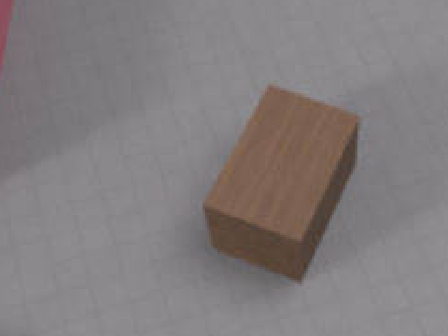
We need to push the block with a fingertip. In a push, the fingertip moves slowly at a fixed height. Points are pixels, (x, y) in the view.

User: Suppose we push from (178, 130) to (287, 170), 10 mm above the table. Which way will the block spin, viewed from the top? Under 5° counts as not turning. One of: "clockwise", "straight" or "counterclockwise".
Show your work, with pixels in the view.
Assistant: In the view, it goes mostly right.
The center of mass is at (285, 183). Projected to the push's height, it's at (285, 194).
The push's line passes above the center of mass.
Pushing right, above the center of mass, turns it clockwise.
Answer: clockwise
